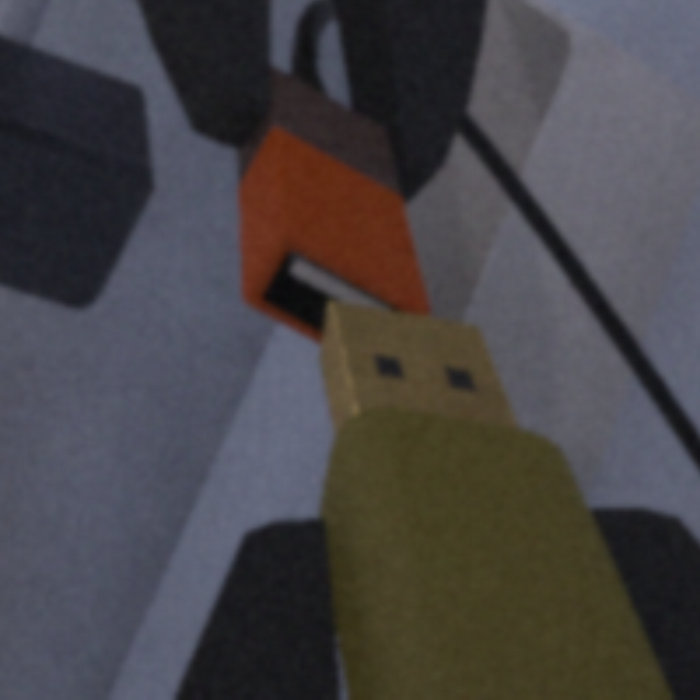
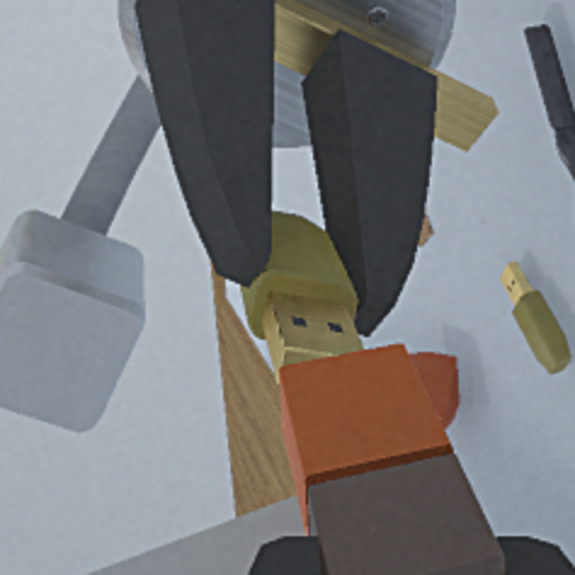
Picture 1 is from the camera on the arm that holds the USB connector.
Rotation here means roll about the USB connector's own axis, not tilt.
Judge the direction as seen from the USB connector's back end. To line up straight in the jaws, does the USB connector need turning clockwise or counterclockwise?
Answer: Counterclockwise
